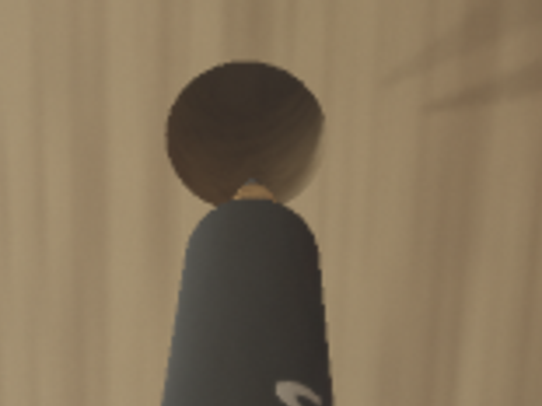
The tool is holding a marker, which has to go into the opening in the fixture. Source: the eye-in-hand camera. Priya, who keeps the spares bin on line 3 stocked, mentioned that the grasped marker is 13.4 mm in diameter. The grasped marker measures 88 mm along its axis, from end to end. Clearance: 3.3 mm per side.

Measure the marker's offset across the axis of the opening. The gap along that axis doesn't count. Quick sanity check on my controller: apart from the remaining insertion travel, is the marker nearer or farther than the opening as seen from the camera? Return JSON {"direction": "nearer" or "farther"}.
{"direction": "farther"}

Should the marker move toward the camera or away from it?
toward

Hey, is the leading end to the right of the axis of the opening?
yes

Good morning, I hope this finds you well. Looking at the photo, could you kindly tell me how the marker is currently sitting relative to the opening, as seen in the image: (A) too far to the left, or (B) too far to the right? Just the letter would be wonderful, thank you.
B

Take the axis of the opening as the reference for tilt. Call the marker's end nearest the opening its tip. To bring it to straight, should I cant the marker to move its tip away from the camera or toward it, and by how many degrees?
Tip toward the camera, 5.2°

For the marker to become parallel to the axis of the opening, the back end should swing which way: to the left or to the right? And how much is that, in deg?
0.0°

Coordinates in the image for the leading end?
(254, 183)

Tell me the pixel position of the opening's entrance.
(246, 138)

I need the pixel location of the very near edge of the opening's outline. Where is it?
(249, 60)

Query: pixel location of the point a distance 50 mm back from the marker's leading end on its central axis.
(249, 358)

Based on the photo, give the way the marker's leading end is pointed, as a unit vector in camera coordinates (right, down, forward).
[-0.05, -0.26, 0.96]

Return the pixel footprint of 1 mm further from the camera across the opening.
7.6

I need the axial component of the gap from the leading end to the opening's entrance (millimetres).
10.9 mm

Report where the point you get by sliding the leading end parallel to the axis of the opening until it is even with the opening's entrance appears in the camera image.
(255, 150)

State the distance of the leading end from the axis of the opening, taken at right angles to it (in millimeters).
1.9 mm
